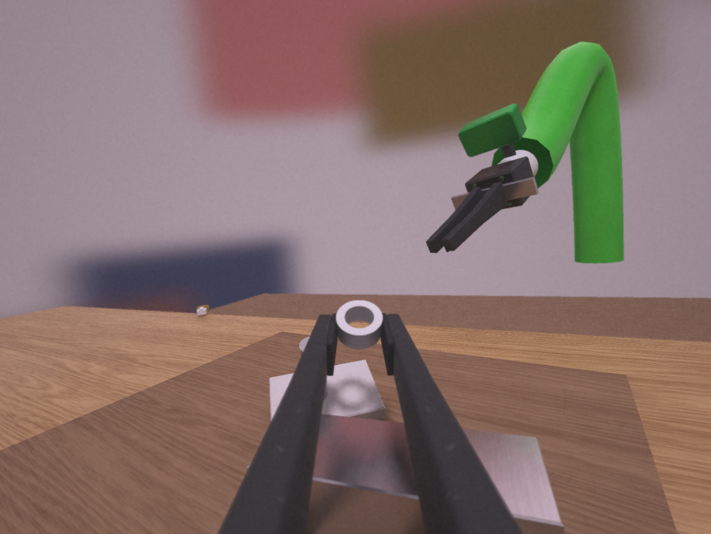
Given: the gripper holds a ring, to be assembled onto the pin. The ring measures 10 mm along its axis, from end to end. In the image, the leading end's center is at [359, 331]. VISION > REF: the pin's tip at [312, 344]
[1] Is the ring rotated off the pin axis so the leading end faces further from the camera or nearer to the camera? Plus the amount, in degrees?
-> further, 12°
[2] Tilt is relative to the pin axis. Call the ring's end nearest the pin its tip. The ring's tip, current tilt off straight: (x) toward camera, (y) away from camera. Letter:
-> y
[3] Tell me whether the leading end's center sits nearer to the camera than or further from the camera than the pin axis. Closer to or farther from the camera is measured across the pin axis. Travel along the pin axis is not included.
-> nearer
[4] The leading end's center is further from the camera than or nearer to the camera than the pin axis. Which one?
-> nearer
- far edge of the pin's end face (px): [312, 336]
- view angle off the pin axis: 50°
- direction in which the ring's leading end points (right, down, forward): [0.00, 0.77, 0.64]
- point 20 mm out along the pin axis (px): [309, 311]
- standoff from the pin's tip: 10.2 mm
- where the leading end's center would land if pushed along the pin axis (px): [359, 348]
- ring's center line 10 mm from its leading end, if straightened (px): [359, 314]
